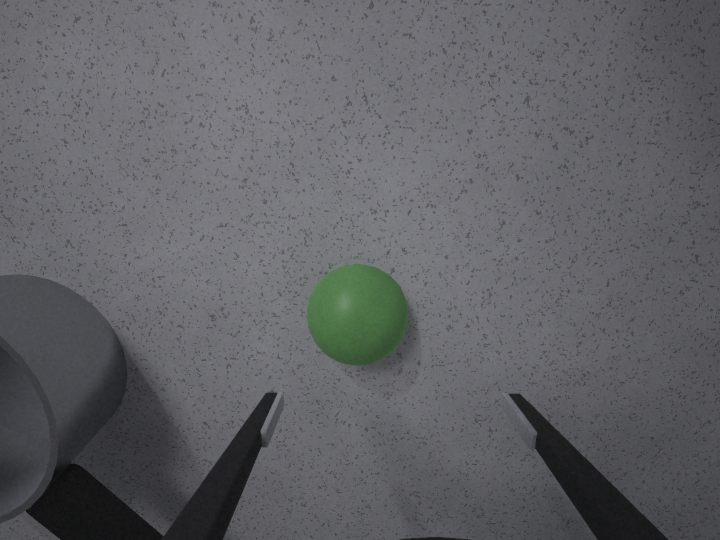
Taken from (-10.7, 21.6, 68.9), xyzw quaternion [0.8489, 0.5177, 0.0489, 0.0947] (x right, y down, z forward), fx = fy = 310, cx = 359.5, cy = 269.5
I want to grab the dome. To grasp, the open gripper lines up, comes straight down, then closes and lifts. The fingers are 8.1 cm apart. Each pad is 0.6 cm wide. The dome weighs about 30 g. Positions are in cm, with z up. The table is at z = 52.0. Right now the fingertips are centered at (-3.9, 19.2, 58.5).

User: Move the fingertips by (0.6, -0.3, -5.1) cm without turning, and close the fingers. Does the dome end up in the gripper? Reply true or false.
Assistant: false

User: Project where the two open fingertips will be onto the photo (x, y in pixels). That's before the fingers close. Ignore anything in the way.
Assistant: (308, 350) and (458, 351)

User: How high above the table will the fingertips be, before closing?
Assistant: 1.4 cm

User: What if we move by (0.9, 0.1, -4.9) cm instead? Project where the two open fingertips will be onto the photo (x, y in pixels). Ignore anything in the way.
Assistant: (316, 354) and (468, 355)

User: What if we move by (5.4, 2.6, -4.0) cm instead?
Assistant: (397, 413) and (553, 413)

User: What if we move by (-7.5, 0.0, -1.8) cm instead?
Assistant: (199, 217) and (407, 215)

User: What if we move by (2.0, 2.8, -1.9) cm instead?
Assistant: (372, 381) and (558, 382)

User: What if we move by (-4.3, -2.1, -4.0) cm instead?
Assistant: (223, 294) and (391, 294)

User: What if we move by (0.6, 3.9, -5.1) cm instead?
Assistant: (378, 319) and (533, 319)

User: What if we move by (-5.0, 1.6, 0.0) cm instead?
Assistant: (249, 263) and (488, 262)
